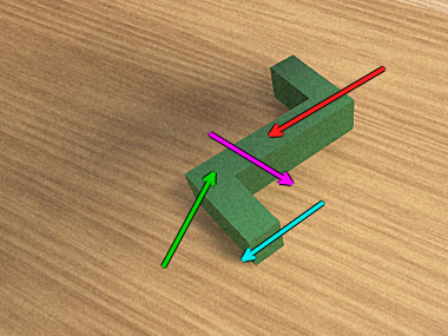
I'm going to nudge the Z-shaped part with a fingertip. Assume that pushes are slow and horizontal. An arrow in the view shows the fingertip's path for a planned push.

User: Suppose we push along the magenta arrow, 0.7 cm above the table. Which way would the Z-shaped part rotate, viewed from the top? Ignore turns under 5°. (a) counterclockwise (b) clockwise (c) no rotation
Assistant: a
